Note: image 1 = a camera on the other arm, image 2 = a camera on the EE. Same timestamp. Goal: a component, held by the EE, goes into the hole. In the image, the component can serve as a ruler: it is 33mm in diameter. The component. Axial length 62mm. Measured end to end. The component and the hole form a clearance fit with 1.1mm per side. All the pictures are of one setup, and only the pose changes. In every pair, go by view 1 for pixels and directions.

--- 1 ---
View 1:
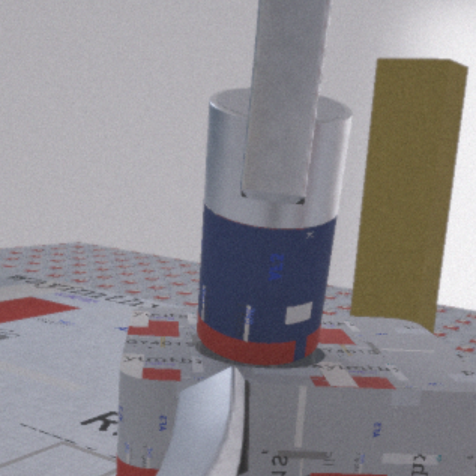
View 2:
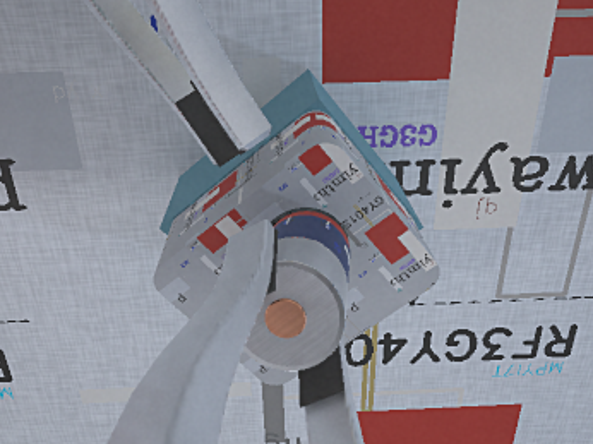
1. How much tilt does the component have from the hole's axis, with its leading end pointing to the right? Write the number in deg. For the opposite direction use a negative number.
-1
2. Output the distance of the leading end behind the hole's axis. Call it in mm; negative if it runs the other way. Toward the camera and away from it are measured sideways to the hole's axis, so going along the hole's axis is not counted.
0.1
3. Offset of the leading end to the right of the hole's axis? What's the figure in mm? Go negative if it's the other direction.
-1.0
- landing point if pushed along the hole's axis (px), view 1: (256, 349)
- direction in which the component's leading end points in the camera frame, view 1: [-0.09, 0.86, 0.50]

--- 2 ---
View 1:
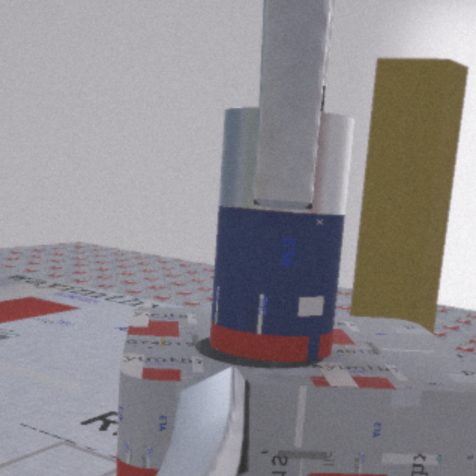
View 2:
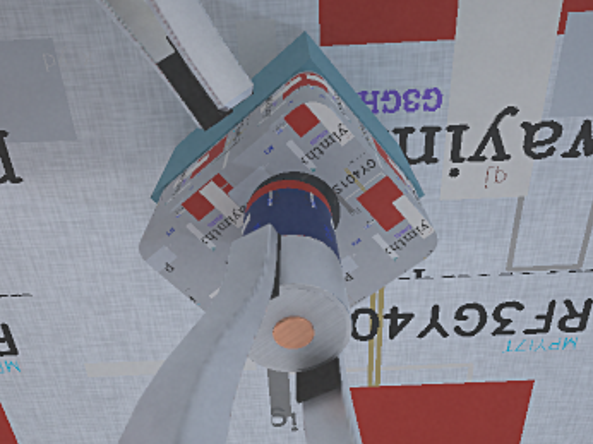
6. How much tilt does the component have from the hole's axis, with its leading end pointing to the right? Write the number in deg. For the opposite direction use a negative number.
0
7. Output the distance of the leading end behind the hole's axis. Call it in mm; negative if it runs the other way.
-0.1
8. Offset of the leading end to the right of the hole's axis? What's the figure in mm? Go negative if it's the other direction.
2.7
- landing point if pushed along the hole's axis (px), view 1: (270, 350)
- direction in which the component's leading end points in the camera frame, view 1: [-0.08, 0.98, 0.20]

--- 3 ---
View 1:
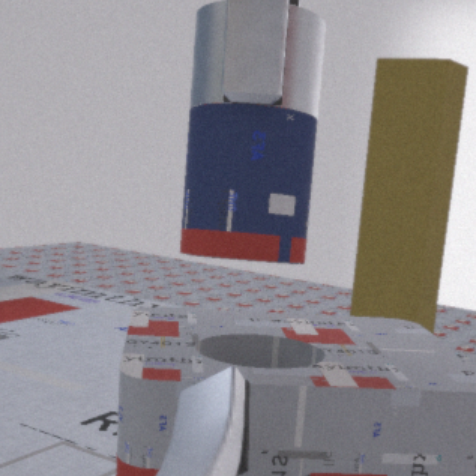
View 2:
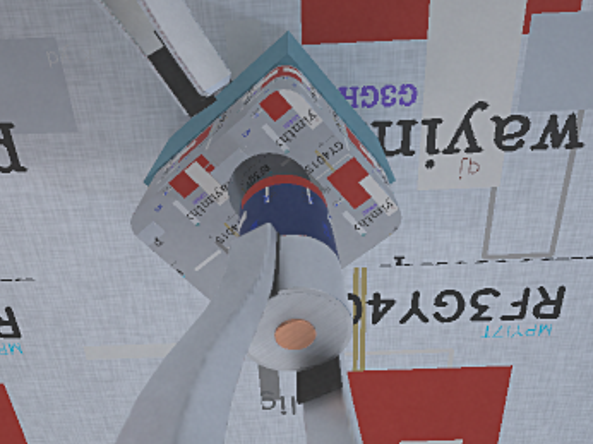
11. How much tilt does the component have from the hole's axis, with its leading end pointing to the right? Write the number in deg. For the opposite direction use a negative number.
0
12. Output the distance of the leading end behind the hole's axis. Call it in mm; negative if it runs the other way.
0.8
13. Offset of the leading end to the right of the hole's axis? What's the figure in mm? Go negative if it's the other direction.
-6.6
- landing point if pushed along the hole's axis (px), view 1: (236, 347)
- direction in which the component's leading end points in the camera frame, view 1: [-0.08, 0.99, 0.12]
